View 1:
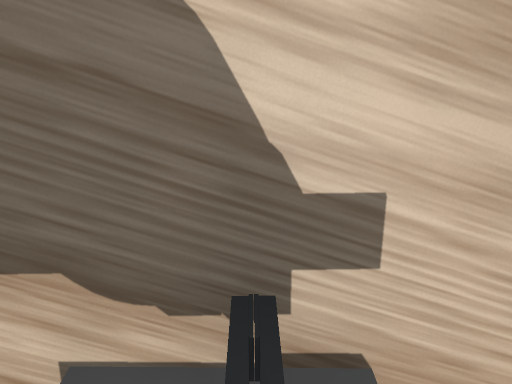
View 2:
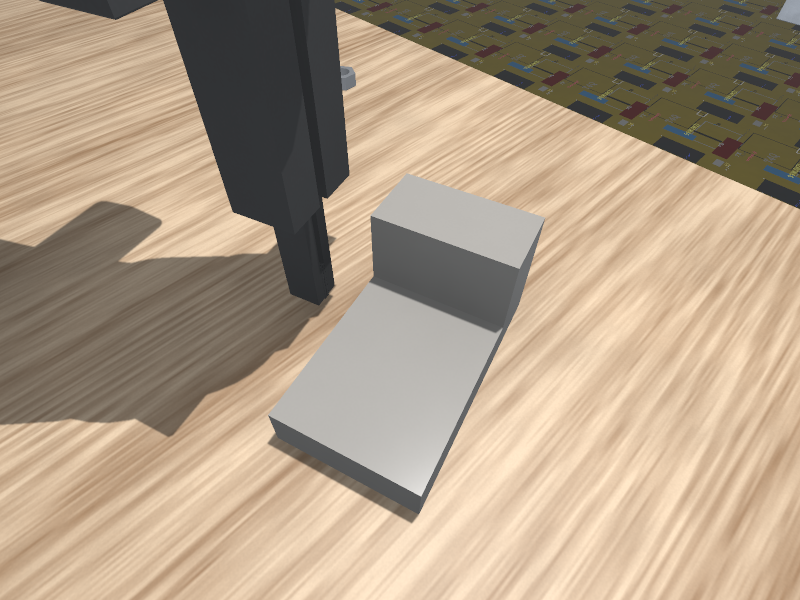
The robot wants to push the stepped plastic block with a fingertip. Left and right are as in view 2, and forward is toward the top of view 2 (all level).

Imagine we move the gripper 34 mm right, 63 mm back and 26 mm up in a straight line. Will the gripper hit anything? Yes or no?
Yes
